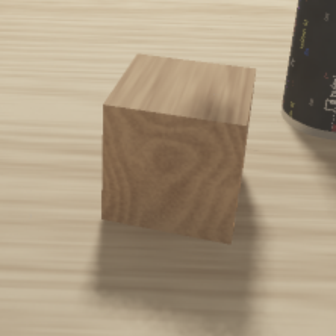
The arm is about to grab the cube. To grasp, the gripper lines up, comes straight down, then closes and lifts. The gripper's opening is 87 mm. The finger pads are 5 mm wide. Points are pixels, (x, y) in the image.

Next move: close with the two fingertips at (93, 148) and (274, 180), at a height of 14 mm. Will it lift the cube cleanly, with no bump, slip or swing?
Yes
